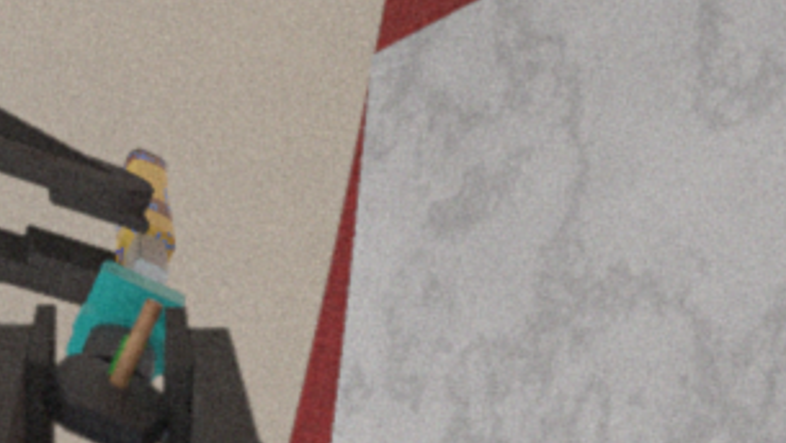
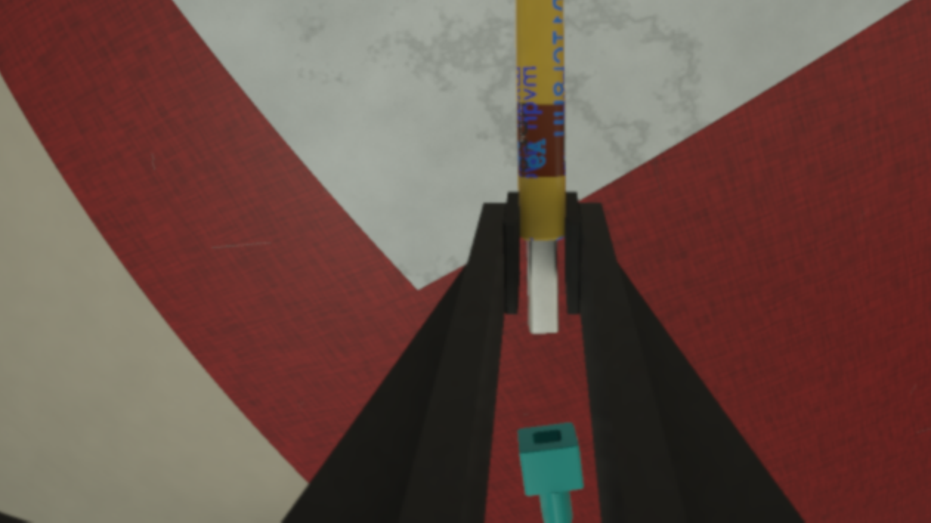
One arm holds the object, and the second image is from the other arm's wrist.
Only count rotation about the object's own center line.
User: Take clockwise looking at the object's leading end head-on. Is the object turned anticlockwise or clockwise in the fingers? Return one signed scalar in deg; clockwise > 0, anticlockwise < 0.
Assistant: -23.0
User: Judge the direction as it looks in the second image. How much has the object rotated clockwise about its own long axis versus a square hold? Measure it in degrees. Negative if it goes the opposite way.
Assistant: -23.0
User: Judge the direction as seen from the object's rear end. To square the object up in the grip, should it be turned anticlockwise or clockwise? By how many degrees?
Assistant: 23.0° anticlockwise
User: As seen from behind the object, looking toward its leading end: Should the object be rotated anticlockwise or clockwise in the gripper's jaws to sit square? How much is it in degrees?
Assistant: 23.0° anticlockwise
